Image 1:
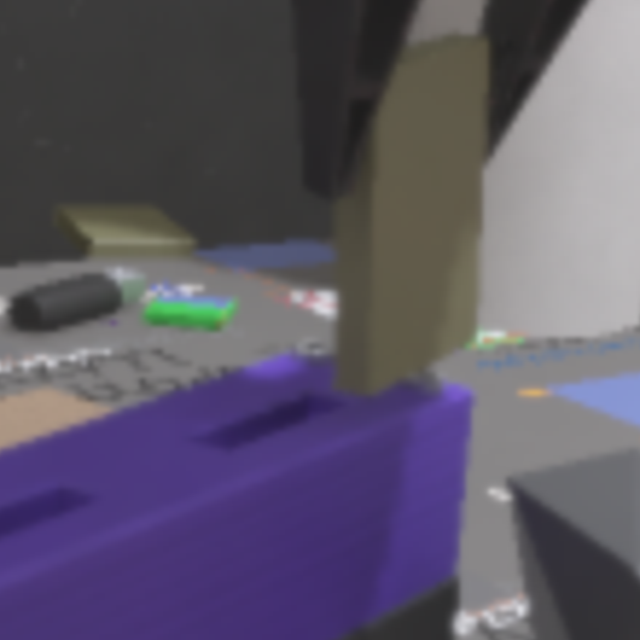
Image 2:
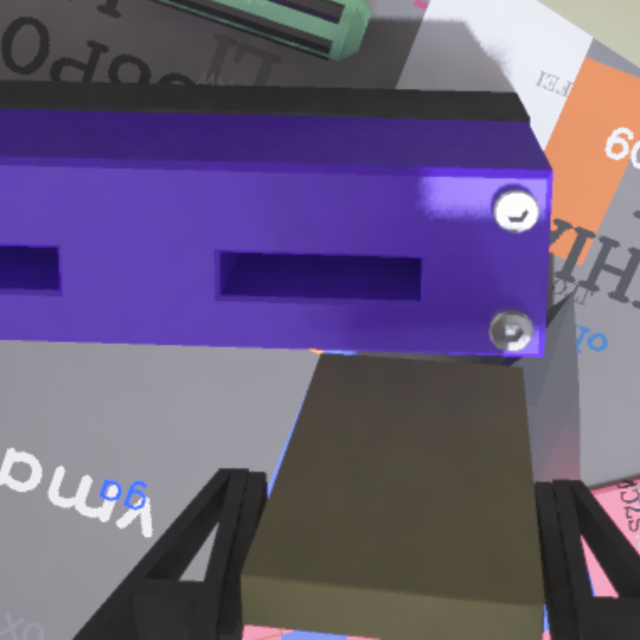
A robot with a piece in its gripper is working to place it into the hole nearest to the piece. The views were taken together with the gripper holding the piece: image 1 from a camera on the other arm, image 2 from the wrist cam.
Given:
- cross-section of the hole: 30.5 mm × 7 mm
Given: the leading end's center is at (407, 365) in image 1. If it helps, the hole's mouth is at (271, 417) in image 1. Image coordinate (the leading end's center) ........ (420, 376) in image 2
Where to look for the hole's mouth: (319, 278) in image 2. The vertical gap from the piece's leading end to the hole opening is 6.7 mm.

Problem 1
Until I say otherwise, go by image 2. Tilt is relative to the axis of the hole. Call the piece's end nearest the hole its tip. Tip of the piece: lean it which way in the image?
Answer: Left
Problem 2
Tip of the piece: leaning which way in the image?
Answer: Right
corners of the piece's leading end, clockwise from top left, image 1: (332, 390), (443, 334), (477, 342), (368, 398)
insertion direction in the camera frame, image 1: [-0.09, 0.95, 0.30]
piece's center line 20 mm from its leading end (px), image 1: (411, 222)
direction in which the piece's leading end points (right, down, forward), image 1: [-0.04, 0.93, 0.36]
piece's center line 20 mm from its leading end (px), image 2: (408, 464)
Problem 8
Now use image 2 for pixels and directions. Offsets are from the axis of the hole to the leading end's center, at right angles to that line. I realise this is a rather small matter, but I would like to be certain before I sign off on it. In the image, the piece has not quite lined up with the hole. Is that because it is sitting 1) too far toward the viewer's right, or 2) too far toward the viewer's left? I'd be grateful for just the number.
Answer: 1
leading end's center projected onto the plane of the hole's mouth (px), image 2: (419, 352)
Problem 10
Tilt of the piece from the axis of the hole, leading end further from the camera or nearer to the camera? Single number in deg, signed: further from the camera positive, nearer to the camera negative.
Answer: 1
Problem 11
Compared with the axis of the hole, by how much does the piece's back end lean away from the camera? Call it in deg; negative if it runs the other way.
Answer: -1
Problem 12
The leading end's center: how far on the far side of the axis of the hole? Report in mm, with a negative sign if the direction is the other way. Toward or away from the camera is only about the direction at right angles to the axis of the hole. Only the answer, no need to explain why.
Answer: 10
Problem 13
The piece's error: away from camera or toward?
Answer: Away from the camera.
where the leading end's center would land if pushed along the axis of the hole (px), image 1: (403, 412)
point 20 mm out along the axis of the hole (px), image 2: (302, 347)
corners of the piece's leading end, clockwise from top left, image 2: (321, 351), (522, 366), (521, 402), (320, 387)
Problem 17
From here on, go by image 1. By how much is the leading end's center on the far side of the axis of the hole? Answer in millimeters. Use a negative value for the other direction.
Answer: 7
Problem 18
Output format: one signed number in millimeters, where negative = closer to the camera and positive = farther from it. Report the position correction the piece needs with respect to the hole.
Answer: -7
